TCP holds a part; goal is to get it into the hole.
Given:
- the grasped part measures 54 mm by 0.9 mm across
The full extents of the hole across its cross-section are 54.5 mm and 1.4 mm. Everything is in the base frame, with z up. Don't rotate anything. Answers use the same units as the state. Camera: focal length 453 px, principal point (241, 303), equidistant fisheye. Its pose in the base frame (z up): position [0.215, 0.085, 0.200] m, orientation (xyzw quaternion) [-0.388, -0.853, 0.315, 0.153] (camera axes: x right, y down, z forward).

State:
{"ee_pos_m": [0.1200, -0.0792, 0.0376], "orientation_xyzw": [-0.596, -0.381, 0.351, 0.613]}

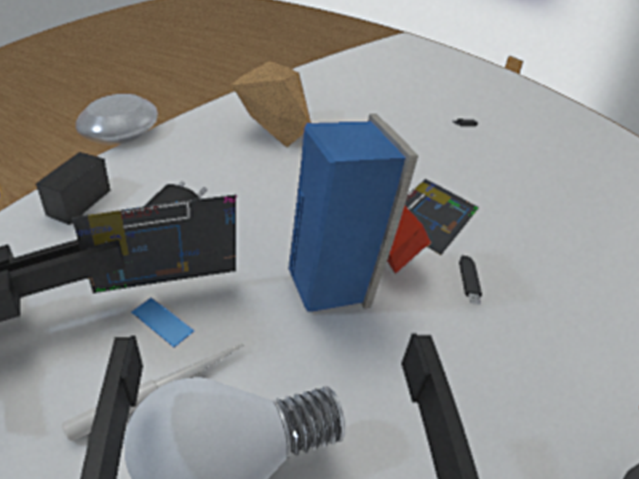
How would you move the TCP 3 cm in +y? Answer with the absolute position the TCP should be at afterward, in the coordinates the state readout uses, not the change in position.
[0.1200, -0.0492, 0.0376]
